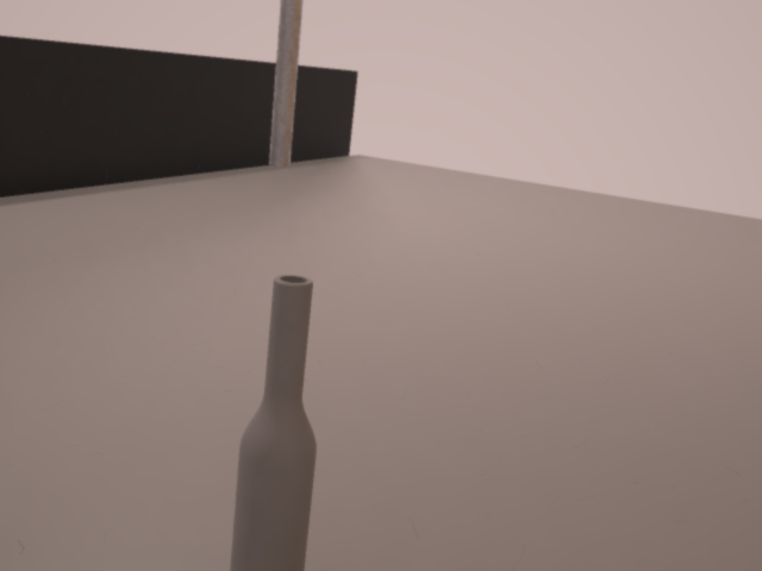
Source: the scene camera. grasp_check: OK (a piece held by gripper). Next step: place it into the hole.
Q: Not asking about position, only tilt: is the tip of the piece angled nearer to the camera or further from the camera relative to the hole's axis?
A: further
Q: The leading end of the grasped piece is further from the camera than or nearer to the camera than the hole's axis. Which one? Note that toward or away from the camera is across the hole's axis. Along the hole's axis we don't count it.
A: nearer
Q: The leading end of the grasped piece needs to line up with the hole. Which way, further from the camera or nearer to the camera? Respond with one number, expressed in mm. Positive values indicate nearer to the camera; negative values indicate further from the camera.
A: -4.5
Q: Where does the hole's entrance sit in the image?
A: [293, 279]
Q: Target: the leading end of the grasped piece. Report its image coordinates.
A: [279, 164]
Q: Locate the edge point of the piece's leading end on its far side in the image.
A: [279, 161]
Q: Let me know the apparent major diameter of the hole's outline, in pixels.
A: 28
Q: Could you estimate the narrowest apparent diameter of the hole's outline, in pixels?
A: 7
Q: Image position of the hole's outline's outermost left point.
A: [279, 278]
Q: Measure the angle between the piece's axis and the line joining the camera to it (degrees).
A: 74.6
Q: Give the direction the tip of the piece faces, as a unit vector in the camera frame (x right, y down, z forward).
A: [-0.12, 0.91, 0.39]
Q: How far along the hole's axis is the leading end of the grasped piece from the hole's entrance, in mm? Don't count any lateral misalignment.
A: 29.2 mm
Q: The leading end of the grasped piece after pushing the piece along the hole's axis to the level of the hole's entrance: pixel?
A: [269, 282]
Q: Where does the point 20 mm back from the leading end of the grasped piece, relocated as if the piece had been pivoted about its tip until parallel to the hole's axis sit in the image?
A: [286, 78]
